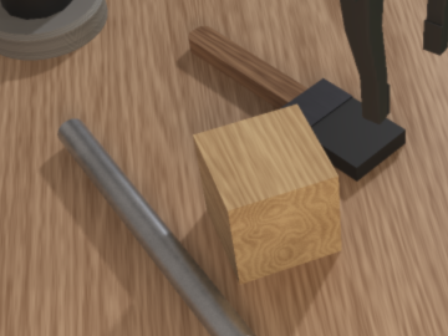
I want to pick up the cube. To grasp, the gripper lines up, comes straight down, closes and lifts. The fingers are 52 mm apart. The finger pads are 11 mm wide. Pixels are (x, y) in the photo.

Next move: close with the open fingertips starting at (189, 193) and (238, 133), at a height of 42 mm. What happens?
It slips out as the fingers close.
